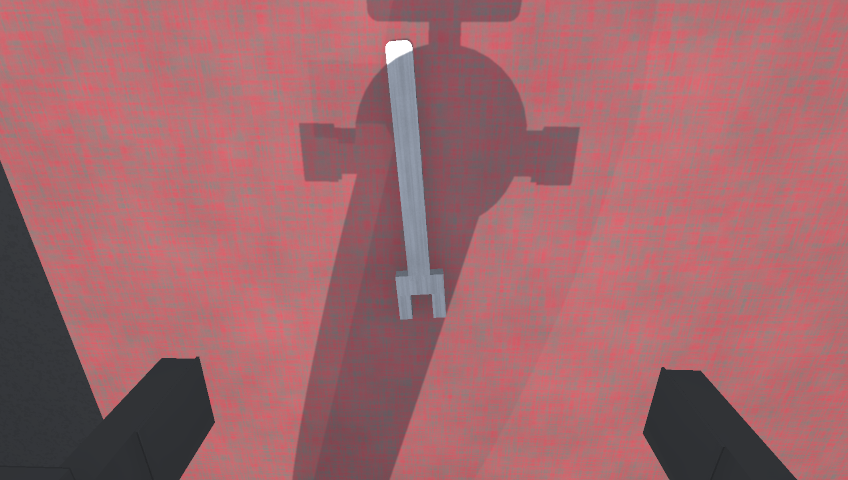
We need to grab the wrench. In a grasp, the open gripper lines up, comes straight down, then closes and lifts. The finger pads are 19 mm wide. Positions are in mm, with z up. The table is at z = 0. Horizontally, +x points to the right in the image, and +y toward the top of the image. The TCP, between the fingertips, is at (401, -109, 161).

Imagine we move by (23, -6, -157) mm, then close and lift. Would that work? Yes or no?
Yes
